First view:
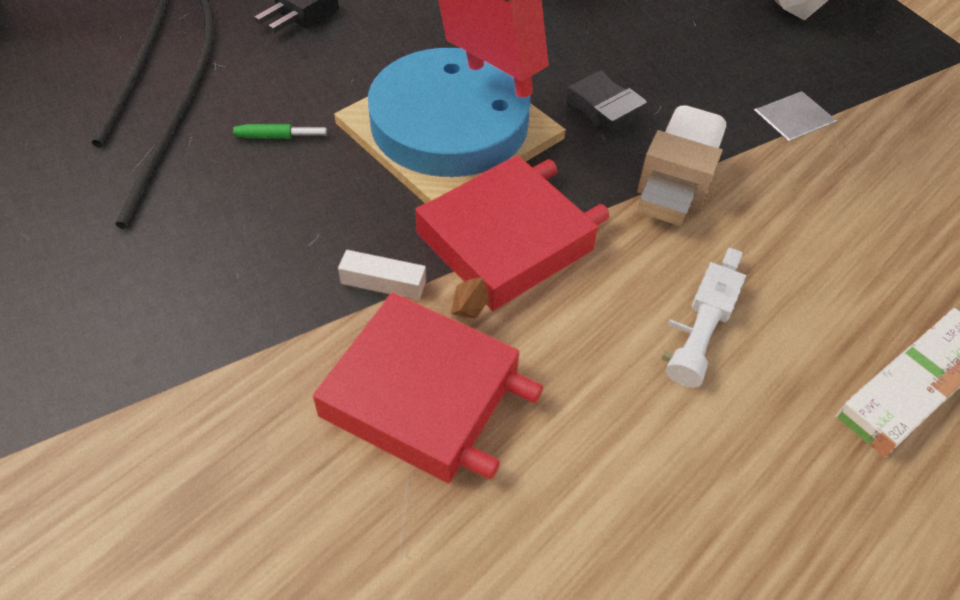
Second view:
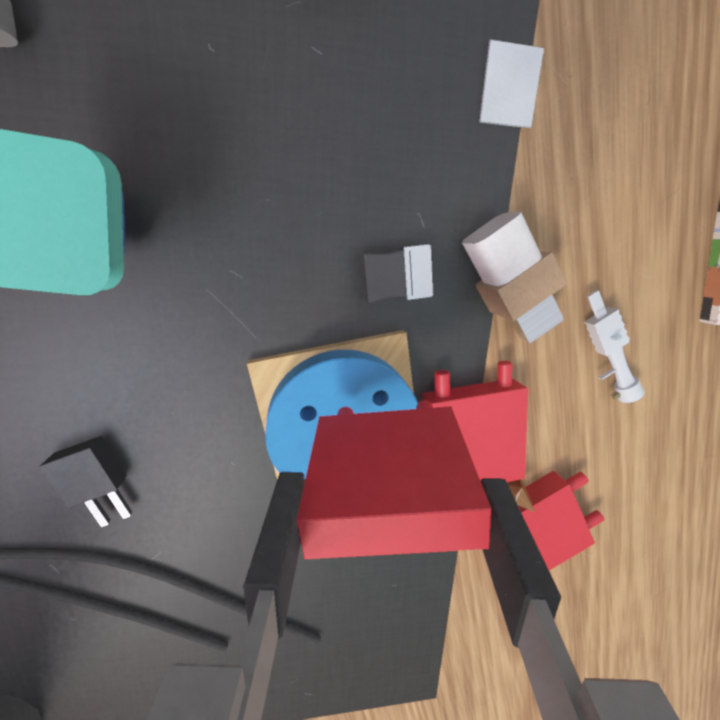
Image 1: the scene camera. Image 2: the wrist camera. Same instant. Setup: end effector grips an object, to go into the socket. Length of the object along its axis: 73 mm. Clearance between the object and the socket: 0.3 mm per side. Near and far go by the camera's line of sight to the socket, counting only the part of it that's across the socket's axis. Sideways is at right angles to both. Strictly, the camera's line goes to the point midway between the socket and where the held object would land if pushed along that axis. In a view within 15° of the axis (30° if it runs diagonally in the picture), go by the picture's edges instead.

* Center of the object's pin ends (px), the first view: (499, 79)
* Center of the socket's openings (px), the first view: (475, 86)
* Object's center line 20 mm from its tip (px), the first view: (493, 41)
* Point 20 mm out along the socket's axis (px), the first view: (476, 52)
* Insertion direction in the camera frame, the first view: [-0.02, 0.60, 0.80]
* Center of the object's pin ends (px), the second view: (384, 410)
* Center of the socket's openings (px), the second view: (344, 405)
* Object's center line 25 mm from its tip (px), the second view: (387, 441)
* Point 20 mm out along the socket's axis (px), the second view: (350, 423)
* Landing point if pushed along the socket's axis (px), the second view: (378, 398)
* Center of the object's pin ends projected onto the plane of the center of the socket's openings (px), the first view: (498, 103)
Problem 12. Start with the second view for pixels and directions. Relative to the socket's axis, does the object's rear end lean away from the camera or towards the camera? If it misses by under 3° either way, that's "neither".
neither
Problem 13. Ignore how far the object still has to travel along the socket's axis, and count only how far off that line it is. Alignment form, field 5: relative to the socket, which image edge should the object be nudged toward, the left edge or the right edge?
Left edge
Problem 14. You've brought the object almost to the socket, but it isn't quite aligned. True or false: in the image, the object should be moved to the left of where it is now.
True
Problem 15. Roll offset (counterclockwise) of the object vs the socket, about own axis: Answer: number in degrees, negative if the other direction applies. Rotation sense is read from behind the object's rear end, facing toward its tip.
-3
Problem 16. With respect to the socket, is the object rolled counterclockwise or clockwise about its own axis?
Clockwise
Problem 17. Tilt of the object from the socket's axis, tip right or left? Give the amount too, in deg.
12° right
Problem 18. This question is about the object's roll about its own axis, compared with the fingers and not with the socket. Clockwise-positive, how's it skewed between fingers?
-7°
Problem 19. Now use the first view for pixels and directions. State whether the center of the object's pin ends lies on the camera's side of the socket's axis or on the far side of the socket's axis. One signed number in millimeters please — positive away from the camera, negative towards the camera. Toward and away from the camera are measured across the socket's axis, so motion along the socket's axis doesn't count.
-12.5
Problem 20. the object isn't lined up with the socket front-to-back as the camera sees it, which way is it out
forward, toward the camera
